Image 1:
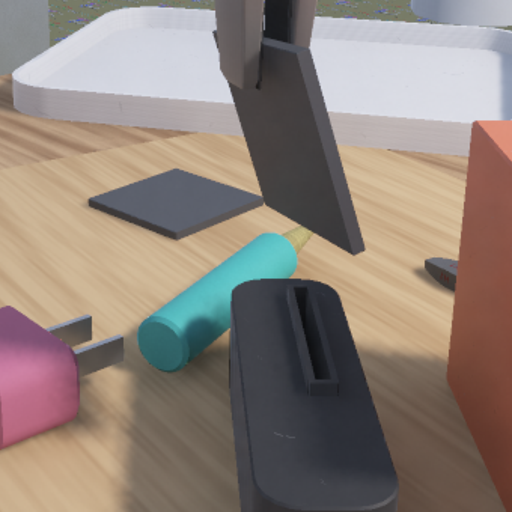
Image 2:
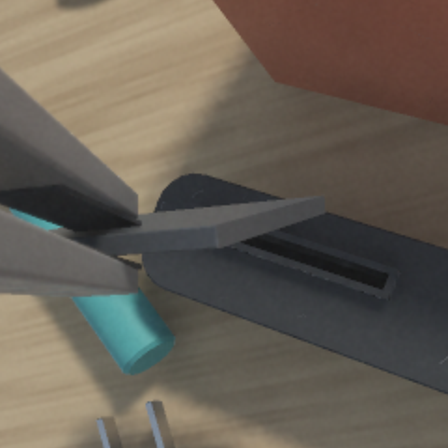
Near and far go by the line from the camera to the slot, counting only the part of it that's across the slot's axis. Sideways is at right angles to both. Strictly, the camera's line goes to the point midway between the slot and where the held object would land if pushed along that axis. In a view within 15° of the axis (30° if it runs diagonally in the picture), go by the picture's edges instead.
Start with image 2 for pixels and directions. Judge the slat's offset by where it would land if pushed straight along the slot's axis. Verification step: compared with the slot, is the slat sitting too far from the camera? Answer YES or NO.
YES

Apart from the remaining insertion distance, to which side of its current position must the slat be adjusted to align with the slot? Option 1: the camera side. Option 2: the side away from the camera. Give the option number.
1

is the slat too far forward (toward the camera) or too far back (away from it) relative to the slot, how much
too far back, 8.2 mm

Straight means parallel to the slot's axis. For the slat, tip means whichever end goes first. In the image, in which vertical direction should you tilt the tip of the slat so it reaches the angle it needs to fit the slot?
Down

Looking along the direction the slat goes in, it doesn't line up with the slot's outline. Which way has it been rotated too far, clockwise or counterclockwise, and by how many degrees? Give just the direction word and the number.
counterclockwise 21.3
